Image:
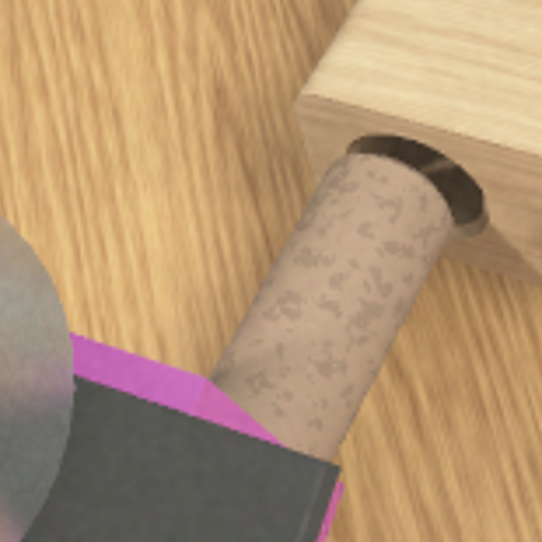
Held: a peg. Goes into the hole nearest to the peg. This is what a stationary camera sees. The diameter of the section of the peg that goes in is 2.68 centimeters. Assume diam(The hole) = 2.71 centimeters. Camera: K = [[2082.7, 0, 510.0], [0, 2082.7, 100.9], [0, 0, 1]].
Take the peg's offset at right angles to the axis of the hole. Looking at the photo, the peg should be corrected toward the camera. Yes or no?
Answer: Yes
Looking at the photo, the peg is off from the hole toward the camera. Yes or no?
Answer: No
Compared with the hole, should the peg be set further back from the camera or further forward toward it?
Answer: Further forward
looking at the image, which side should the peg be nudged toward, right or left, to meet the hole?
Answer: right
